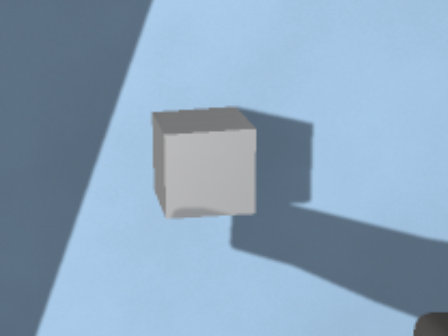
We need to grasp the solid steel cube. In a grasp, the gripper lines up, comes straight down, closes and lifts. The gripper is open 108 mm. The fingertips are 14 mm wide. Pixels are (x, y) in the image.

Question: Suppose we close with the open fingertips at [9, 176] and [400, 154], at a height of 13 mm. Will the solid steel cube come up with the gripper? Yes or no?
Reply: Yes
